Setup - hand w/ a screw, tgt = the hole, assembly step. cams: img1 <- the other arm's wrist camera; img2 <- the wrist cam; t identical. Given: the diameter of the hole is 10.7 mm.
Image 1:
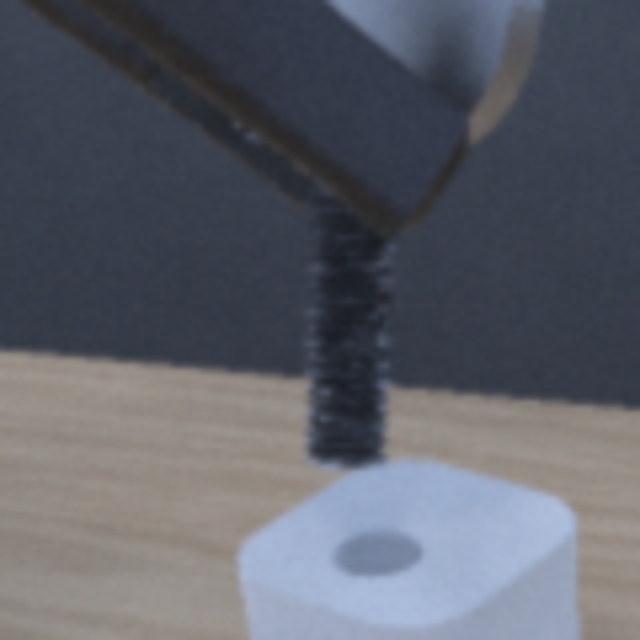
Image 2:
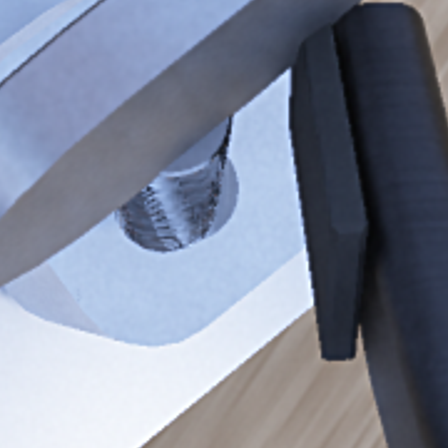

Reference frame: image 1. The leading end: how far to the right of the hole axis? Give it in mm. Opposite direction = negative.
-2.6

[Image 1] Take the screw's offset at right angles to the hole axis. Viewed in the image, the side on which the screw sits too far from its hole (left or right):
Left

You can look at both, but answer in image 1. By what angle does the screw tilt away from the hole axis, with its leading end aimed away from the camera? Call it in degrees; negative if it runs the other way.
-16.6

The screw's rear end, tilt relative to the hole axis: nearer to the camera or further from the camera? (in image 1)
further

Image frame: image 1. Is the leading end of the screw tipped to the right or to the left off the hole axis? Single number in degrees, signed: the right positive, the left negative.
-8.2

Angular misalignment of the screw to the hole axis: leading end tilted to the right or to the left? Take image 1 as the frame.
left

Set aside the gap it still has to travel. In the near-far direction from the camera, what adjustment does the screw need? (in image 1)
Move it nearer the camera.

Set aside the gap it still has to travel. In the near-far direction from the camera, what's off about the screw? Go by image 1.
It's too far from the camera.
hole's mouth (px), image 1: [377, 553]
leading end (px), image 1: [345, 462]
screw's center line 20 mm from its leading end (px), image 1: [351, 282]
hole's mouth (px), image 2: [188, 188]
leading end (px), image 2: [164, 203]
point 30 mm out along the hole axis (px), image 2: [288, 183]
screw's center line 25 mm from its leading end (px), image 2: [168, 142]
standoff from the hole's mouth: 9.6 mm
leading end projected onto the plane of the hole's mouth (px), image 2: [138, 204]
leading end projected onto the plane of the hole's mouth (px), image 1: [353, 536]

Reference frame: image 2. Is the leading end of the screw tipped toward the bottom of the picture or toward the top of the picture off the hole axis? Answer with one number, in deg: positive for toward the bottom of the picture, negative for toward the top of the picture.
+11.7
